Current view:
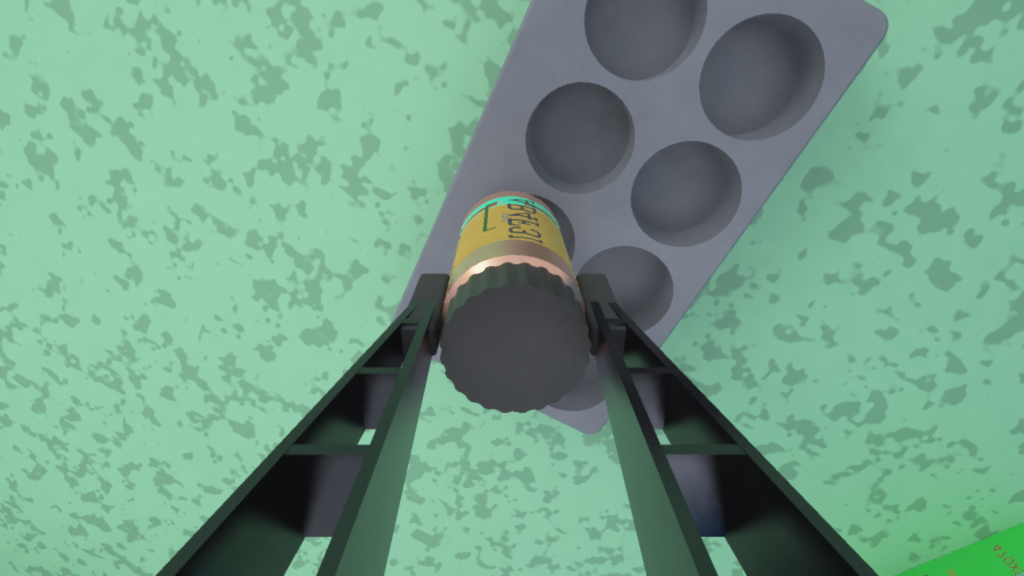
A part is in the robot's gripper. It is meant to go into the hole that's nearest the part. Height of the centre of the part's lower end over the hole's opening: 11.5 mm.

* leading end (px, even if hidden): (510, 238)
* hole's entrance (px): (525, 243)
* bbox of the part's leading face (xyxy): [466, 195, 554, 278]
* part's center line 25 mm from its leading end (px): (511, 265)
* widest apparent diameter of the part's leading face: 88 px
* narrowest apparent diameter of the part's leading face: 83 px
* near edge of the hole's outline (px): (542, 197)
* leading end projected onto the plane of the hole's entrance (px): (514, 229)
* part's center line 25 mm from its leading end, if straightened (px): (500, 261)

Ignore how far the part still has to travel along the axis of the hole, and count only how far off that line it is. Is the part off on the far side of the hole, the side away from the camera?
No

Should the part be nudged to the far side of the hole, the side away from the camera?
Yes

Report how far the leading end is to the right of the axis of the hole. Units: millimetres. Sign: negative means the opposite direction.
-6

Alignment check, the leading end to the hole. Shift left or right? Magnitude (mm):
6 mm right
